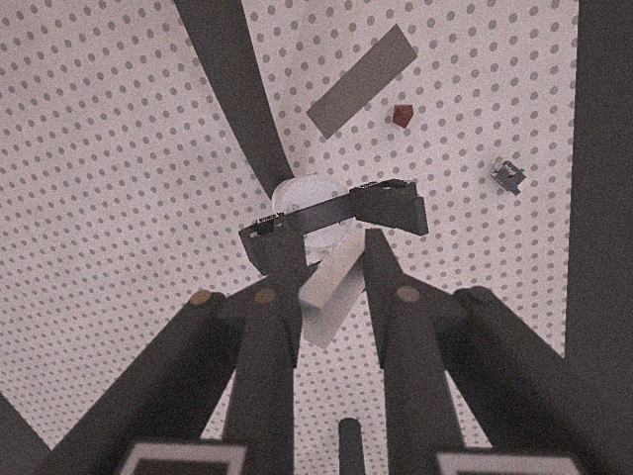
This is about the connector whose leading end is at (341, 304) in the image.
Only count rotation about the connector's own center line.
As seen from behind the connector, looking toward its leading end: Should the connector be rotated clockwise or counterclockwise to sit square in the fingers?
Counterclockwise
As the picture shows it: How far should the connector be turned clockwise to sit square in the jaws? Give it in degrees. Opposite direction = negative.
-30
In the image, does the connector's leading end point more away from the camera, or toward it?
Away
